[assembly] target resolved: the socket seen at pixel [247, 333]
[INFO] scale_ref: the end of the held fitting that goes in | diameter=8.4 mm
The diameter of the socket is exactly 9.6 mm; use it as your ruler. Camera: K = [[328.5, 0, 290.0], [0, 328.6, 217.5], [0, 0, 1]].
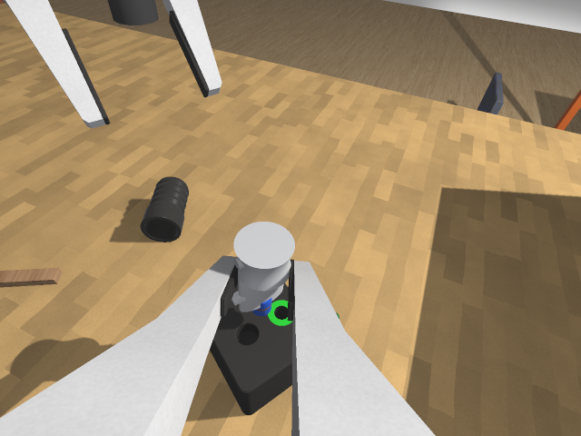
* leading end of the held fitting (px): [261, 307]
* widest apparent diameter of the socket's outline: 23 px
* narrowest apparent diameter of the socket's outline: 21 px
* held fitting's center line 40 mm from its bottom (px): [264, 247]
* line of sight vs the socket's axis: 25°
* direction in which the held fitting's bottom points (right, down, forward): [-0.09, 0.70, 0.71]
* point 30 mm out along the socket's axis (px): [244, 296]
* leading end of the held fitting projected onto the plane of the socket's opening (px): [261, 318]
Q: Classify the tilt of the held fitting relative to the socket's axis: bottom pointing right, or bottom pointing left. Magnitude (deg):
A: left, 2°
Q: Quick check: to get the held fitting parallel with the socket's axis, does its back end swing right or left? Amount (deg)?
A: left, 2°
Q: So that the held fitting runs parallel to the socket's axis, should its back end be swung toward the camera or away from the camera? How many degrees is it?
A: 0°
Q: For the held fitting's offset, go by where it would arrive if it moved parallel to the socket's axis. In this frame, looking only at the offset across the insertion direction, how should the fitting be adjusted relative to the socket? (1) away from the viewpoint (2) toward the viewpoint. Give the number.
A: 2
